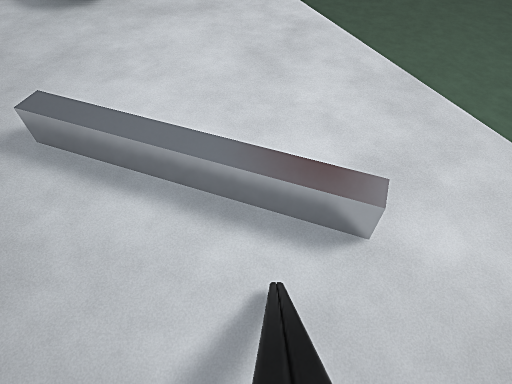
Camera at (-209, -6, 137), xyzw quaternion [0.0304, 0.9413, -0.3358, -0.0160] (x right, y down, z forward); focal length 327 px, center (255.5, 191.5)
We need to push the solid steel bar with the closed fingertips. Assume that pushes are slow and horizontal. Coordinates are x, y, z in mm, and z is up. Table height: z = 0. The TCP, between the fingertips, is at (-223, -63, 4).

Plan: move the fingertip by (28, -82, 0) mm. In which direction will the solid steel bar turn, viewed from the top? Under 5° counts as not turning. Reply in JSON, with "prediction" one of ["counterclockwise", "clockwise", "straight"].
{"prediction": "counterclockwise"}

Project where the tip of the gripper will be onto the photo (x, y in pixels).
(213, 154)

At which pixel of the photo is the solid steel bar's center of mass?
(187, 157)

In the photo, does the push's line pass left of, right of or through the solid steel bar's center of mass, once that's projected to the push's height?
Right of it
